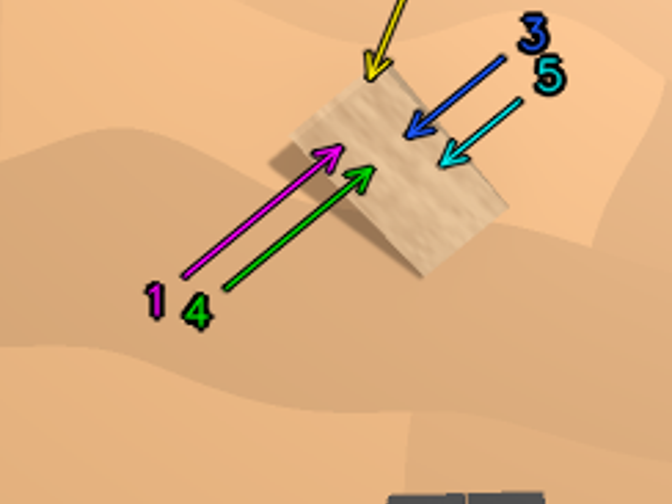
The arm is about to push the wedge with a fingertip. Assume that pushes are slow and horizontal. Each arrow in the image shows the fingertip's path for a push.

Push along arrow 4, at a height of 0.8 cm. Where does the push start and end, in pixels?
From [226, 288] to [370, 169]

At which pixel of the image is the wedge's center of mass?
[388, 152]

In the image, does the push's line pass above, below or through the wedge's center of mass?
Through it

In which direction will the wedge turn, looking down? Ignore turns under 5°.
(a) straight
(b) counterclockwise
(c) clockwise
a
